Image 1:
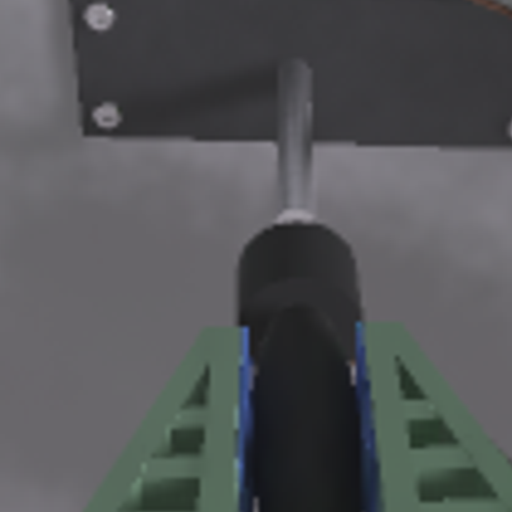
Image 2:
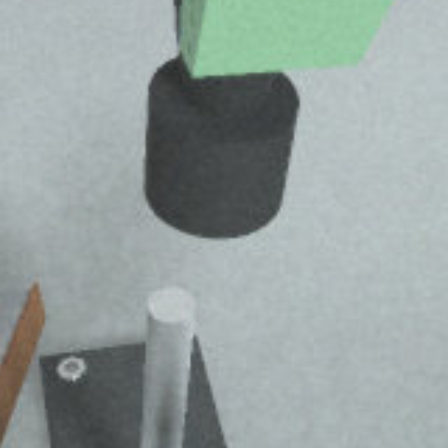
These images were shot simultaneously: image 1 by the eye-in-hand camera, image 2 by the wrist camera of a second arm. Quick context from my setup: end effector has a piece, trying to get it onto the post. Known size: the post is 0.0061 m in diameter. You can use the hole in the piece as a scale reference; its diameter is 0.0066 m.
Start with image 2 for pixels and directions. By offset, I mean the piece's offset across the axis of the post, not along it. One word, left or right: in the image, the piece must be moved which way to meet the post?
left

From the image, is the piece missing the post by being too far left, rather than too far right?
No

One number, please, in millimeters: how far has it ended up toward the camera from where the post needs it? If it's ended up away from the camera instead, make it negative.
-1 mm

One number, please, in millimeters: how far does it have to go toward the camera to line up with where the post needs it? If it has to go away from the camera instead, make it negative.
+1 mm

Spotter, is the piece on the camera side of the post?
No
